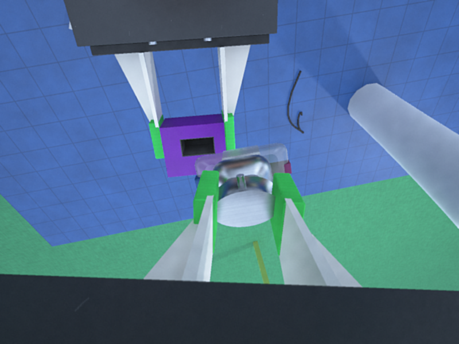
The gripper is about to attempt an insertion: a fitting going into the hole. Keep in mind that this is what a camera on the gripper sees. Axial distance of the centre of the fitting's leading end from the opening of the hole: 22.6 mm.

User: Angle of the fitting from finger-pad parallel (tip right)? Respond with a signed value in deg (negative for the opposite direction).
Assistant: 0
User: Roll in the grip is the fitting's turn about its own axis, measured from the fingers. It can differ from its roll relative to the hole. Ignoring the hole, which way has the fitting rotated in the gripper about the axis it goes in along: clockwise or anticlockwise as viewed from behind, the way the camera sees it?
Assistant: anticlockwise
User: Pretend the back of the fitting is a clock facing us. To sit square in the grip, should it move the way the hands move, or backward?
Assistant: It should move the way the hands move, 12°.
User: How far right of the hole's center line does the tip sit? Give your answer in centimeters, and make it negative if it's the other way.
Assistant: 3.07
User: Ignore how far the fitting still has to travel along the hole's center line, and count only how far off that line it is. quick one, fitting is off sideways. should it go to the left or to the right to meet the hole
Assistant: to the left
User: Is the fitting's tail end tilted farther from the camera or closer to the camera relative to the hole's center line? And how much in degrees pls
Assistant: 3° closer
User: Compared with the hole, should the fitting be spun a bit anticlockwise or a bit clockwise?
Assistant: clockwise
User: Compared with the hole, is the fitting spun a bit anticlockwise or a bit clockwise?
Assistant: anticlockwise
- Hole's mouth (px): (197, 146)
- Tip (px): (241, 155)
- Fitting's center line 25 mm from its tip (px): (242, 168)
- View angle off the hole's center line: 19°
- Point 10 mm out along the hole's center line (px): (197, 151)
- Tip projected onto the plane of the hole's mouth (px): (237, 145)
